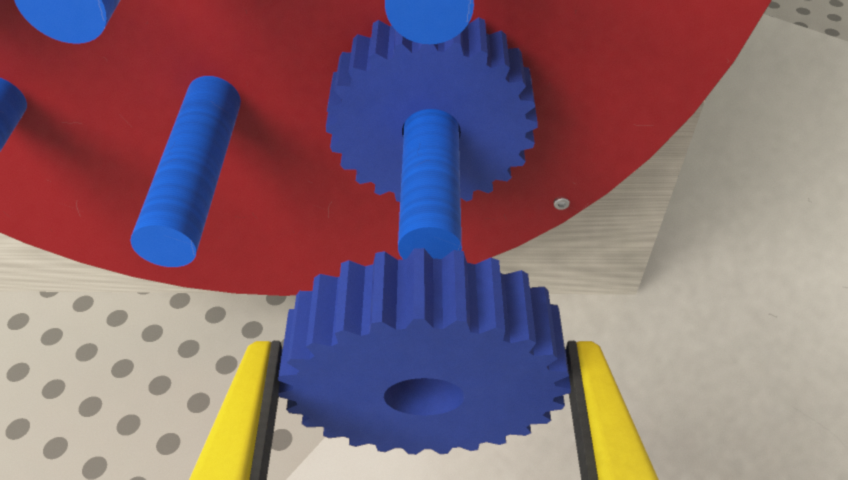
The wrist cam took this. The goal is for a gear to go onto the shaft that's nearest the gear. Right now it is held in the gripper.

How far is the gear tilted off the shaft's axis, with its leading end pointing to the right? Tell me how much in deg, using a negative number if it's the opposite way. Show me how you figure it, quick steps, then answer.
Leading end at (424, 332)
10 mm back along its center line: (424, 382)
If it were straight, that would be at (423, 381)
The difference has a component of 0.9 px to the right
At about 5.81 px/mm, that's 0.9 / 5.81 = 0.2 mm
Its rear end leans asin(0.2 / 10) = 1° that way, so its leading end points to the left
Answer: -1
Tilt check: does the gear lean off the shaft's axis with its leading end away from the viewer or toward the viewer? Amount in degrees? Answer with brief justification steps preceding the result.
Leading end at (424, 332)
10 mm back along its center line: (424, 382)
If it were straight, that would be at (423, 381)
The difference has a component of 1.3 px away from the viewer
At about 2.98 px/mm, that's 1.3 / 2.98 = 0.4 mm
Its rear end leans asin(0.4 / 10) = 2° that way, so its leading end points toward the viewer
Answer: 2° toward
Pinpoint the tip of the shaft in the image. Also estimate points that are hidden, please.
(429, 248)
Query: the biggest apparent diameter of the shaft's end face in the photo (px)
64
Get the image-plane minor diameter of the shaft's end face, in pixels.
41
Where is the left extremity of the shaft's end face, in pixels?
(397, 248)
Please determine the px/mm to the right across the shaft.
5.0
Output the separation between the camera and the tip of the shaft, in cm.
14.3 cm
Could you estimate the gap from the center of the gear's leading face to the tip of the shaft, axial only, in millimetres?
20.3
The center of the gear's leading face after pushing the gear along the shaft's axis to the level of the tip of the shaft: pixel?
(425, 247)
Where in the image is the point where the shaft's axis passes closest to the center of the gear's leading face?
(428, 333)
